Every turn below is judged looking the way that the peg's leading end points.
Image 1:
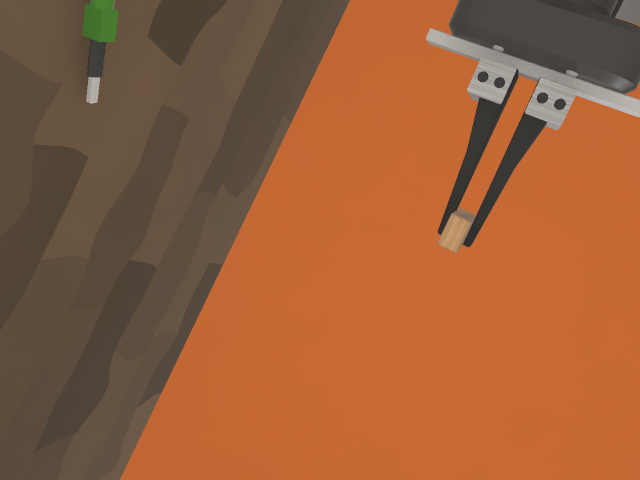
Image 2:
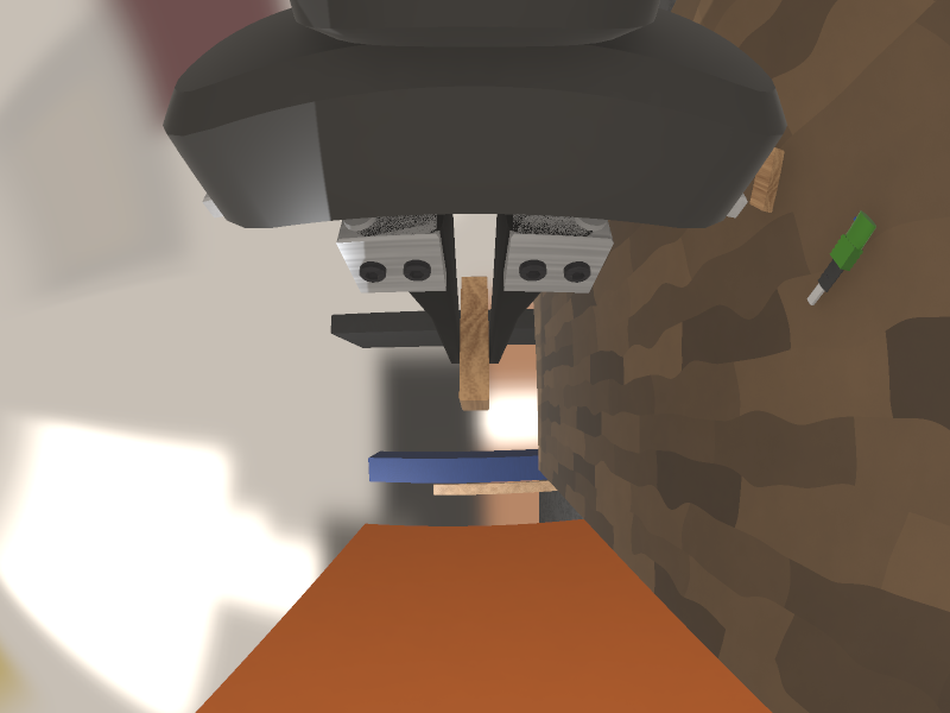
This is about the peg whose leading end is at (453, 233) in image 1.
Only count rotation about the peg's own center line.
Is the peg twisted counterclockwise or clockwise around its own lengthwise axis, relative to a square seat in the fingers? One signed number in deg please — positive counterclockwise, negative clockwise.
2

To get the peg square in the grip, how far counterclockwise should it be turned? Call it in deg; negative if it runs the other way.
-2
